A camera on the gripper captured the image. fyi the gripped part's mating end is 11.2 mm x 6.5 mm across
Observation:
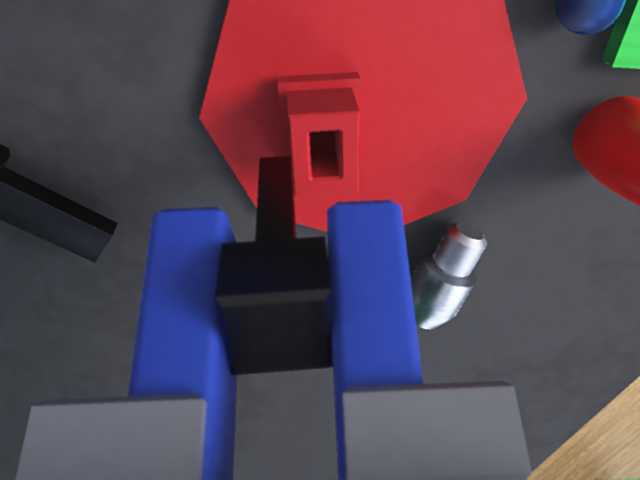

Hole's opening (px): [325, 155]
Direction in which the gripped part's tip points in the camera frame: [-0.07, -0.59, 0.81]
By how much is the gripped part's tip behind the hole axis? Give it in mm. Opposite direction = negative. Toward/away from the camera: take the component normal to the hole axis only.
-0.7
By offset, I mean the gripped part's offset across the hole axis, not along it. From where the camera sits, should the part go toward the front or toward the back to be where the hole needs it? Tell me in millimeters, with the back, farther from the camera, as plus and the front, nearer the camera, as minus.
+0.7 mm
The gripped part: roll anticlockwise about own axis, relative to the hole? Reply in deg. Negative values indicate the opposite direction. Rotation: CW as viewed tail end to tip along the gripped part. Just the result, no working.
0
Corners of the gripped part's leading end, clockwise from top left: [259, 157], [291, 155], [294, 202], [264, 204]
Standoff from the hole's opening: 10.8 mm
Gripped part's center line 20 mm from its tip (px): [277, 236]
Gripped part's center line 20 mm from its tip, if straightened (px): [277, 236]
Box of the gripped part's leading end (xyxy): [259, 155, 294, 204]
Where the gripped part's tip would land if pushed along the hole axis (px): [277, 156]
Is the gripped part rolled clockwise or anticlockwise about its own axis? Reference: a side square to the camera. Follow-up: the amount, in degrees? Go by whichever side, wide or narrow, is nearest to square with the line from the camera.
Anticlockwise, 5°
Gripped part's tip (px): [277, 180]
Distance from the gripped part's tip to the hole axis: 10.8 mm
